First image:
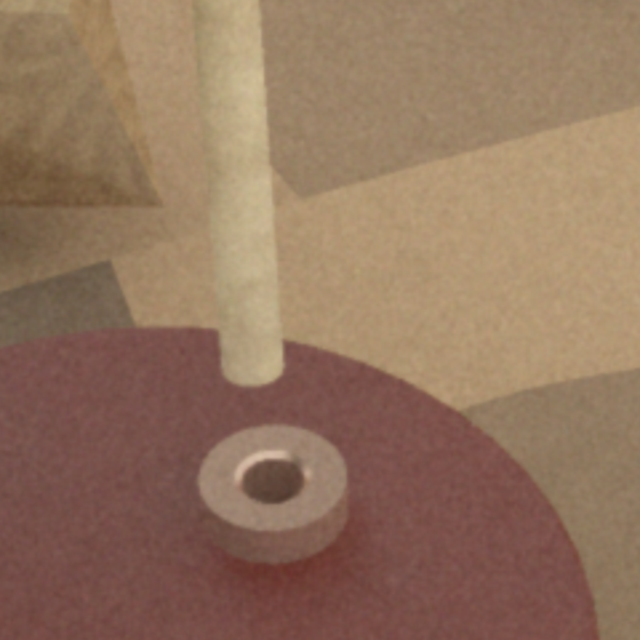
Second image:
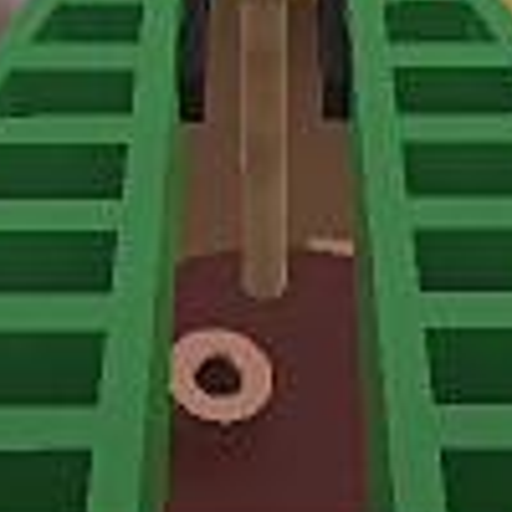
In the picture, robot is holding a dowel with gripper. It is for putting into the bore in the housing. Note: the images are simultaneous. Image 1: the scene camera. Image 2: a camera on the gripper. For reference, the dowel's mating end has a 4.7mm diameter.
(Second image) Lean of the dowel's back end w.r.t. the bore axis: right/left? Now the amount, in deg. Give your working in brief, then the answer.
Tip at [265, 282]
30 mm back along its center line: [263, 57]
If it were straight, that would be at [307, 60]
The difference has a component of 43.7 px left
At about 9.84 px/mm, that's 43.7 / 9.84 = 4.4 mm
Its back end leans asin(4.4 / 30) = 8° that way, so its tip points right
Final answer: left, 8°
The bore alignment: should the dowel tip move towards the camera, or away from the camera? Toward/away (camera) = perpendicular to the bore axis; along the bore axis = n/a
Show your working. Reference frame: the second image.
The second image: tip at [265, 282], bore at [219, 373]
The first image: tip at [252, 368], bore at [272, 477]
Let g be the gap along the axis, d the offset away from the second image's camera, and s the offset to the right in the second image
s ≈ 3.1 mm
In the second image it looks 9.5 mm out along the axis: 0.66 g + 0.75 d - 0.01 s = 9.5
In the first image it looks -1.0 mm across the axis (right is positive): 1.0 d - 0.08 s = -1.0
Solving: g = 15.3 mm, d = -0.8 mm
Final answer: away
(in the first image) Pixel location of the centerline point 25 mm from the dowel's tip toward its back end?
[231, 85]
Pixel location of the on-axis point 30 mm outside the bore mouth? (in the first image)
[254, 196]
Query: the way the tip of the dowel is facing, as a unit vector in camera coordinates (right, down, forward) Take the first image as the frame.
[0.12, 0.80, 0.58]
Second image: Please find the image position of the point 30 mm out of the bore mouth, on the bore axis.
[257, 164]
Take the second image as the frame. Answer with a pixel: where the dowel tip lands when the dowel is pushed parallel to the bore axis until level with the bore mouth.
[245, 385]
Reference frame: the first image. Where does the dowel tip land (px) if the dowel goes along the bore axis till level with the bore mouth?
[262, 504]
